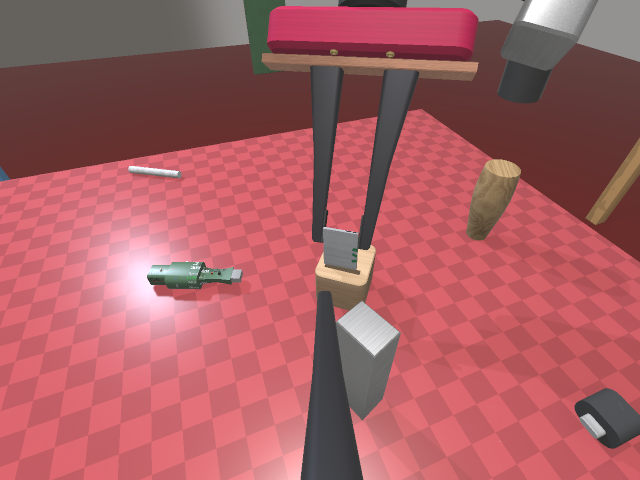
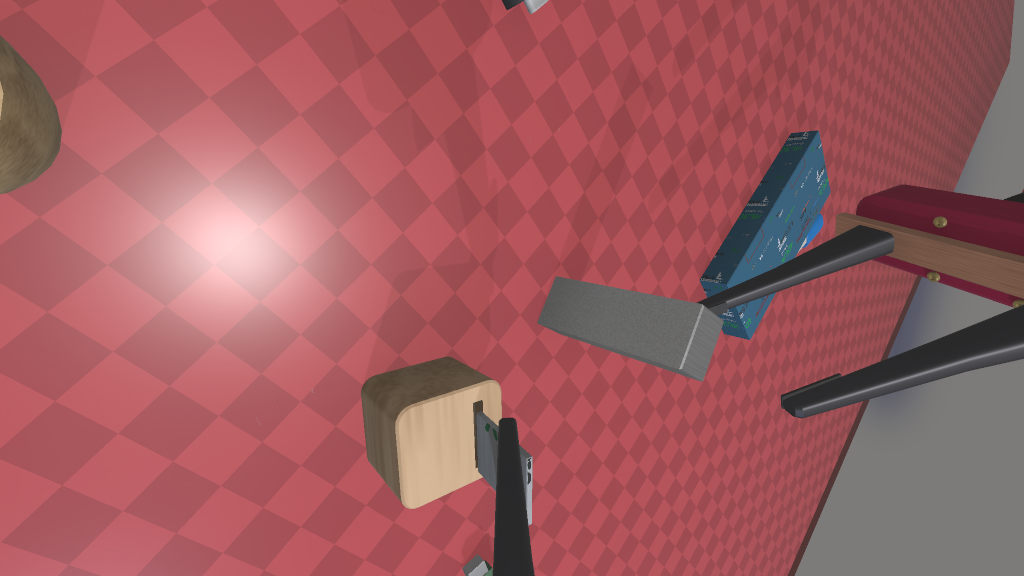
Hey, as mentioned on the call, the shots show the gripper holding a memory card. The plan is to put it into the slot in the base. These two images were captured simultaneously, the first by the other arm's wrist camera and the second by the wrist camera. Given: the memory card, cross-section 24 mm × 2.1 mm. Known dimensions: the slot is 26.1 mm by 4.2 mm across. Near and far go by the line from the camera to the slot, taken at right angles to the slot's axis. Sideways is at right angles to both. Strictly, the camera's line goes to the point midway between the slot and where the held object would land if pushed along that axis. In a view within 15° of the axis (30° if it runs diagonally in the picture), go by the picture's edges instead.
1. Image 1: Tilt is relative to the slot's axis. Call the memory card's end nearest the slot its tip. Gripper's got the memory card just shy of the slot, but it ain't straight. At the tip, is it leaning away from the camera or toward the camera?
Toward

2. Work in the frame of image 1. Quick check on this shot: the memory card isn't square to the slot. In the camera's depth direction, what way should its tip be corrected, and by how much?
Away from the camera, 5°

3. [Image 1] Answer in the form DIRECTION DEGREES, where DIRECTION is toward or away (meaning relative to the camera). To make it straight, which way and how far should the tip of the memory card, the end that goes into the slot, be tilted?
away 5

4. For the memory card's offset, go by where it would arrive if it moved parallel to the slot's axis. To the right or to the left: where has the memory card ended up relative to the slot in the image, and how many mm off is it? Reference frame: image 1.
To the left, 1.7 mm

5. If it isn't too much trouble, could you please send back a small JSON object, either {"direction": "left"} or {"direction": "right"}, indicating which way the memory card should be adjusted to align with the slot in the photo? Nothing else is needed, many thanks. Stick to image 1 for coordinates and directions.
{"direction": "right"}

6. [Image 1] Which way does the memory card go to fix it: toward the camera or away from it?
Toward the camera, 1.3 mm.
